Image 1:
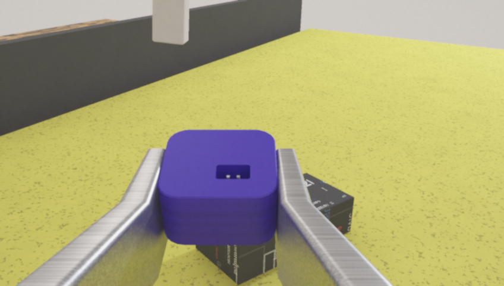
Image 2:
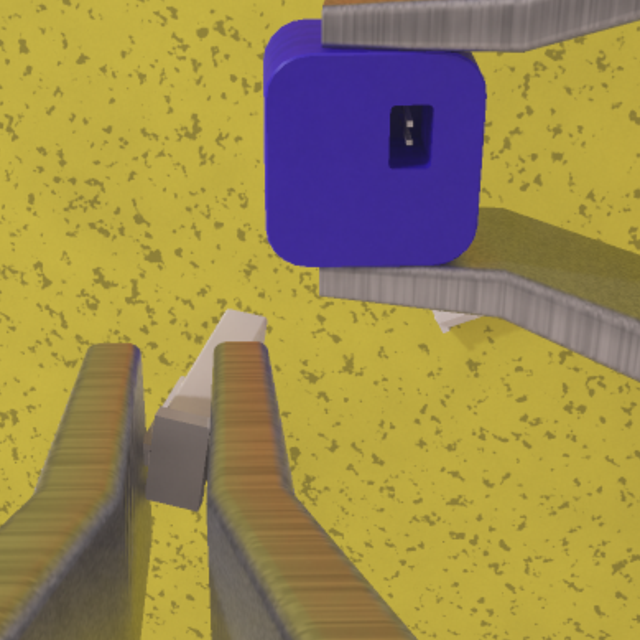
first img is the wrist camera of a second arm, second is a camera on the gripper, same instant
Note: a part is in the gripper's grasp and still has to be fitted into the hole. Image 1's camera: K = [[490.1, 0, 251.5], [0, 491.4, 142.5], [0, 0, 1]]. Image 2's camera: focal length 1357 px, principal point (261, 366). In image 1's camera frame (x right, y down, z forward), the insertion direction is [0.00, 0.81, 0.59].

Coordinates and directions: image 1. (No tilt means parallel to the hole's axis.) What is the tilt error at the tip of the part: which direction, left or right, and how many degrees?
Left, 6°
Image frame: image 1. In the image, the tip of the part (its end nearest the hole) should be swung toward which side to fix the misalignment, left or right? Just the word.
right
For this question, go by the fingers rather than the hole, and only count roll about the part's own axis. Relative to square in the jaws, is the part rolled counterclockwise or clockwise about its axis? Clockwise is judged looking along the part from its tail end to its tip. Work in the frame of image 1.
Clockwise
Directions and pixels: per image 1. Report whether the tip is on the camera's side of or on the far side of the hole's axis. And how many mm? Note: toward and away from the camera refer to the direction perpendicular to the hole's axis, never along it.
Far side, 23 mm
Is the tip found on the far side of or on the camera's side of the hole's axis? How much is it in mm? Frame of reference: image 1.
Far side, 23 mm
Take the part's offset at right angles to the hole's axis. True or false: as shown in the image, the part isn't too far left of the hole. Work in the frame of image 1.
False
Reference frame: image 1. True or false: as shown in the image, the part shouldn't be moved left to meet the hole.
True
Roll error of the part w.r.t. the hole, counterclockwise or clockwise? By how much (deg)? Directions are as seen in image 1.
Clockwise, 9°
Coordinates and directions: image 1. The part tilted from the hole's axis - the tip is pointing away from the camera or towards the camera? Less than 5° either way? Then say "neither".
Towards
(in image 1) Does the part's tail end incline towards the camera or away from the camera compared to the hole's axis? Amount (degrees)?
Away, 12°
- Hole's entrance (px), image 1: (233, 171)
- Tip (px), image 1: (170, 41)
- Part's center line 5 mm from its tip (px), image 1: (170, 21)
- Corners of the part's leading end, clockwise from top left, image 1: (152, 41), (158, 37), (188, 41), (183, 45)
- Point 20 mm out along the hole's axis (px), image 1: (231, 102)
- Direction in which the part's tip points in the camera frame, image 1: [-0.08, 0.91, 0.41]
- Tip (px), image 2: (242, 342)
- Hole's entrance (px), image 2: (411, 137)
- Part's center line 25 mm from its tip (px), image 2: (188, 442)
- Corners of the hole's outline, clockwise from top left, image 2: (390, 105), (434, 104), (430, 168), (388, 169)
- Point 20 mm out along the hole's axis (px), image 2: (429, 198)
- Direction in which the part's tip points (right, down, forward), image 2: [0.21, -0.41, 0.89]
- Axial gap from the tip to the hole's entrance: 25 mm
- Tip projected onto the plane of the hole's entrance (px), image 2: (243, 254)
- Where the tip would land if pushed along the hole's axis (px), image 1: (179, 122)
